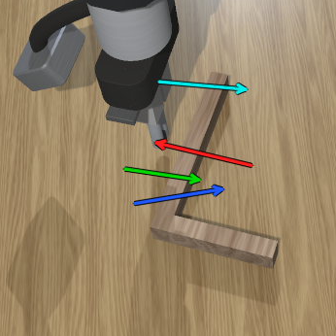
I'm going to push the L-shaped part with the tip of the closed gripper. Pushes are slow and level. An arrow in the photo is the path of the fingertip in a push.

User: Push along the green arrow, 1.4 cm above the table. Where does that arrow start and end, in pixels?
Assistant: From (125, 169) to (198, 179)

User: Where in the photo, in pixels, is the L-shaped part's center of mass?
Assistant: (202, 183)

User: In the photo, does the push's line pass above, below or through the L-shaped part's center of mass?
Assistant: Through it

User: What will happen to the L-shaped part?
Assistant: It slides along with almost no turn.
